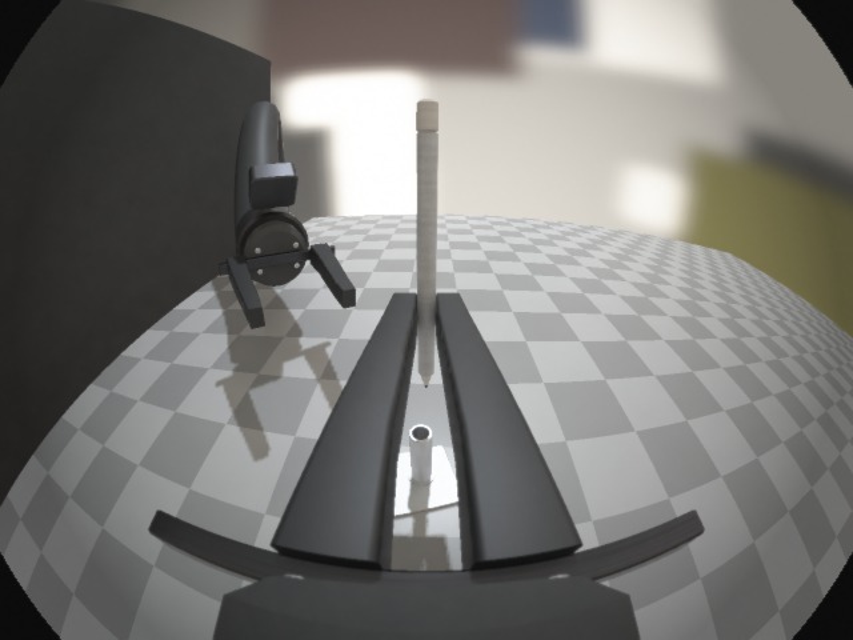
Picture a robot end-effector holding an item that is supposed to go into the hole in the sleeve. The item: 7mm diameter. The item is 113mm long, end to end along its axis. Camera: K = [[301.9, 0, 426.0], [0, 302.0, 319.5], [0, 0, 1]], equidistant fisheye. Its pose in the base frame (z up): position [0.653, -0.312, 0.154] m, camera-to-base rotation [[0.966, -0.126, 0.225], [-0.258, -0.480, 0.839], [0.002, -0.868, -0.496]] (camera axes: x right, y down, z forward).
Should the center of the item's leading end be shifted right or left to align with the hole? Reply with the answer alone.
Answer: left
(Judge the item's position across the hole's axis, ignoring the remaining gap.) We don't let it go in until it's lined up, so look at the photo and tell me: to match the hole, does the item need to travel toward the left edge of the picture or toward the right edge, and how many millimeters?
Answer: Toward the left edge, 3 mm
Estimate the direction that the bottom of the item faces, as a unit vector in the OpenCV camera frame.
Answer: [0.00, 0.87, 0.49]
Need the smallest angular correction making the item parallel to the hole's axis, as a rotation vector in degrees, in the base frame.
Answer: [0, 0, 0]
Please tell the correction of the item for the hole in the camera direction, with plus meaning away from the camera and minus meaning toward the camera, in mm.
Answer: -10 mm
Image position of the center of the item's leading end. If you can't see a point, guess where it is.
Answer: x=426, y=387
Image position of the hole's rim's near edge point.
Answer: x=420, y=440
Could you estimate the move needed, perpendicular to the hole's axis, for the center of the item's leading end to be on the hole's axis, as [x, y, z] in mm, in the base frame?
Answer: [-4.9, -8.8, 0.0]
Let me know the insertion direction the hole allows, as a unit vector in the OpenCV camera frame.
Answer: [0.00, 0.87, 0.50]
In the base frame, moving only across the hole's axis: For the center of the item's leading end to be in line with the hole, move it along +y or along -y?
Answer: -y
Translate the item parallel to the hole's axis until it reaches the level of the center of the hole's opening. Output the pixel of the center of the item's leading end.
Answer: x=426, y=417
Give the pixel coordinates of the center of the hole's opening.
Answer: x=420, y=433
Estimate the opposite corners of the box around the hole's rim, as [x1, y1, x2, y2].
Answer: [411, 426, 429, 439]
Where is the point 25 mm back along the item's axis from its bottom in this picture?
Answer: x=426, y=341
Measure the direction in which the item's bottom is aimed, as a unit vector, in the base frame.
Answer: [0.00, 0.00, -1.00]
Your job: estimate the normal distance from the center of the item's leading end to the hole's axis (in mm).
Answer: 10 mm
